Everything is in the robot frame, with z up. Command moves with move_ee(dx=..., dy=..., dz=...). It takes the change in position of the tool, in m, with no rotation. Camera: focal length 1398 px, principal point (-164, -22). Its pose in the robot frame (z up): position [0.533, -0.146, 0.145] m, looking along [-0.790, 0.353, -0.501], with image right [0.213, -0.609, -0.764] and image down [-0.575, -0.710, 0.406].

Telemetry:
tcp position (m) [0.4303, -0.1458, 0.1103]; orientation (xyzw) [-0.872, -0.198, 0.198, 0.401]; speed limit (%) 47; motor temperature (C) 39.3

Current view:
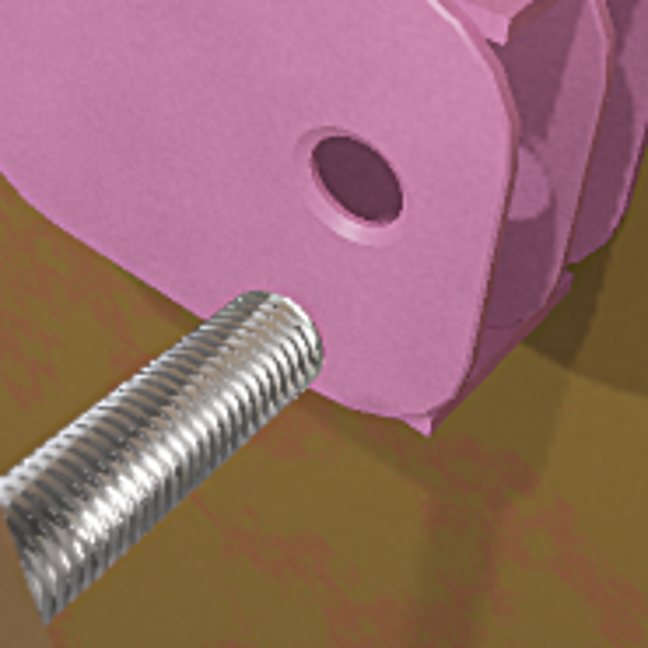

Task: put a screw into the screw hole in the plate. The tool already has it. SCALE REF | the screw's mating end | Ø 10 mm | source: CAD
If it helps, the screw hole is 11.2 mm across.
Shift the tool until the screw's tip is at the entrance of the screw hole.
move_ee(dx=-0.0081, dy=0.0062, dz=-0.0265)

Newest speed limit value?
47%

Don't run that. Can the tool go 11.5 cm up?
move_ee(dx=0.0000, dy=0.0000, dz=0.1150)
